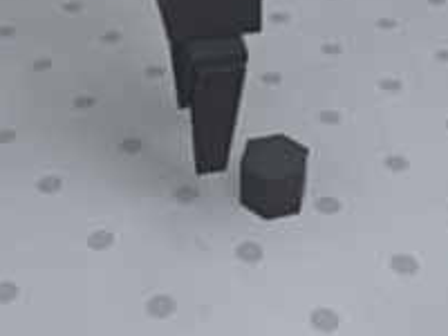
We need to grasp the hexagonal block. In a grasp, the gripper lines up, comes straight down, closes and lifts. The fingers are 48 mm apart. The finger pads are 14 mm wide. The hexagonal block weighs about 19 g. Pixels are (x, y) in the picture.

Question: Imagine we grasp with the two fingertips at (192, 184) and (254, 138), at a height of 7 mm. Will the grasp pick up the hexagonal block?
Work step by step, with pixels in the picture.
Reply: Way in: clear.
Between the pads: nothing. They close 6 mm to the side of it.
Answer: No
